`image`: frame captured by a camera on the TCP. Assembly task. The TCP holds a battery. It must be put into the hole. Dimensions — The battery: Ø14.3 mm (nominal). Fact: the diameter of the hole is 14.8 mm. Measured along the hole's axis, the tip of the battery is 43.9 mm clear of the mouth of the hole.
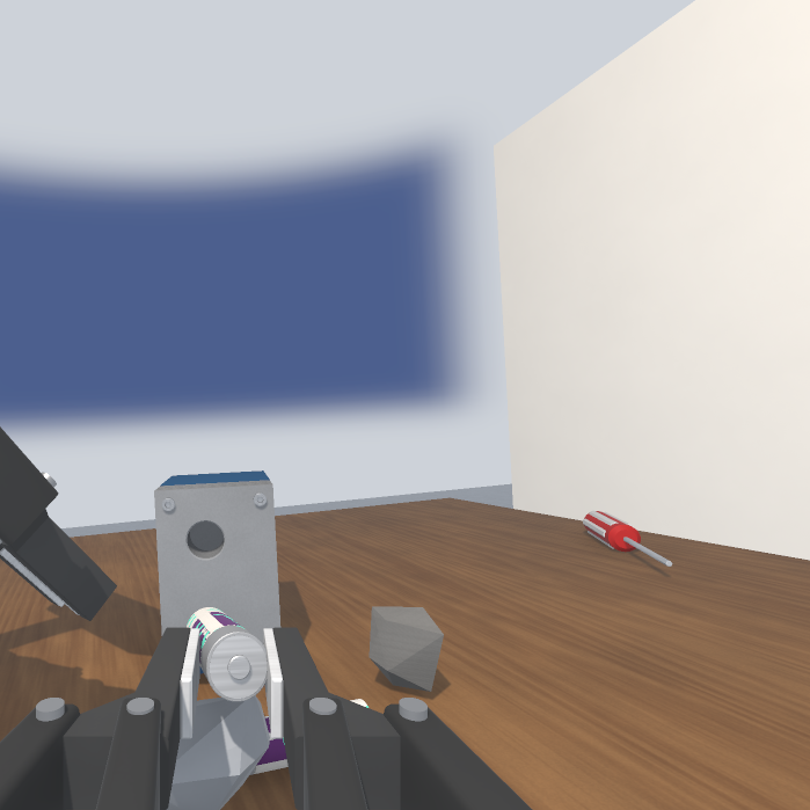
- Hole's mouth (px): [205, 540]
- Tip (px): [208, 631]
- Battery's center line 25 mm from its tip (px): [220, 645]
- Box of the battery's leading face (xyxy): [185, 607, 230, 655]
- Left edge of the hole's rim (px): [187, 537]
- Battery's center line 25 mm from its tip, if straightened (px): [204, 668]
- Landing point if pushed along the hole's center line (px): [213, 587]
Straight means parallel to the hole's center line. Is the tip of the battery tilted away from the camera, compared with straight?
Yes
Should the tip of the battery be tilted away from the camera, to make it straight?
No
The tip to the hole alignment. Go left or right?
Left
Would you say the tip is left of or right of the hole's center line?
Right
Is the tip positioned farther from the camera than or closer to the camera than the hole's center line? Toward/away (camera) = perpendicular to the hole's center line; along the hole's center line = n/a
Farther
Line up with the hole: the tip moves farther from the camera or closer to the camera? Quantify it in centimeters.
1.80 cm closer
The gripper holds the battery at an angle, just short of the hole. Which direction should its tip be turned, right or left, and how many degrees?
Right, 8 degrees
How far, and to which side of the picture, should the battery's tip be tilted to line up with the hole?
8° to the right
